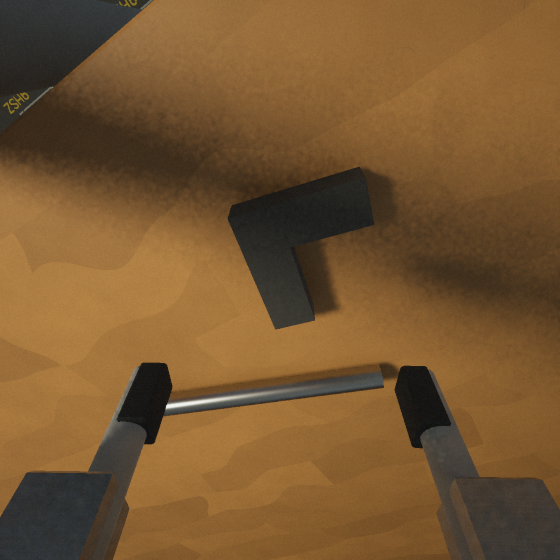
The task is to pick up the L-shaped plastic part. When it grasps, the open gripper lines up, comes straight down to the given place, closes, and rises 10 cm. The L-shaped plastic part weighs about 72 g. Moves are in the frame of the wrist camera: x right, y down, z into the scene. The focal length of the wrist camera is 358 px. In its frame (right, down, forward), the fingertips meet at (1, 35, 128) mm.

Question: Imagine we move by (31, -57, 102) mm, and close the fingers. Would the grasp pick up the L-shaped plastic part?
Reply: No

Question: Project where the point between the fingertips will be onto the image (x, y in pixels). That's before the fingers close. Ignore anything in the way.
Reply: (330, 245)

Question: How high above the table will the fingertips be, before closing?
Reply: 7 mm

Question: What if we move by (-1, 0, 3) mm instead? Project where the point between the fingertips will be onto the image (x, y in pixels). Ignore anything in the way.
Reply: (281, 374)

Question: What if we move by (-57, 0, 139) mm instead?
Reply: (205, 326)
